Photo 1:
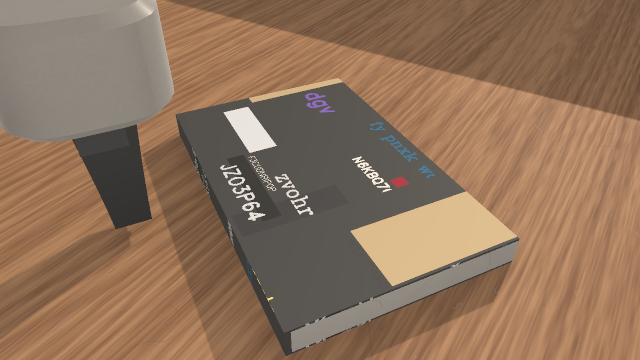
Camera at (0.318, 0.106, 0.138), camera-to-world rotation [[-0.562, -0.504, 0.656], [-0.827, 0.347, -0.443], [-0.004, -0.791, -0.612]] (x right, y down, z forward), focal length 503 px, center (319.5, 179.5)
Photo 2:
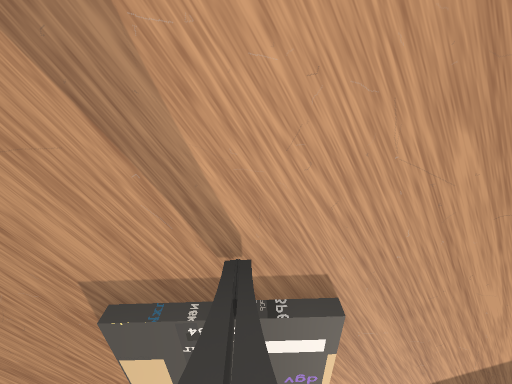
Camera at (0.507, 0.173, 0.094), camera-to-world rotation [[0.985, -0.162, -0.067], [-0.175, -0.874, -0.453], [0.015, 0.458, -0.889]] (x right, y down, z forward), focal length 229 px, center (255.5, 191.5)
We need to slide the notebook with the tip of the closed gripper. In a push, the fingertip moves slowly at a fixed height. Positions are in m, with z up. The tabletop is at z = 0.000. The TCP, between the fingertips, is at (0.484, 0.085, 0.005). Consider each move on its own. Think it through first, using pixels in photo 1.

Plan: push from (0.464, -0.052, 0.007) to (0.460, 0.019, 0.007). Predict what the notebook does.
Center of mass: (319, 177)
Path: (420, 128) to (302, 183)
The line of the push goes through the center of mass.
That leaves almost no lever to turn it.
Answer: It slides along with almost no turn.

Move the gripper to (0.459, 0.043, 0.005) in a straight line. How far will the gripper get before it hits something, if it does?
Path of the gripper's tip: (131, 215) to (253, 210)
Height above the table: 0.005 m to 0.005 m
After 0.028 m, a finger hits the notebook at (214, 189).
Answer: About 0.028 m
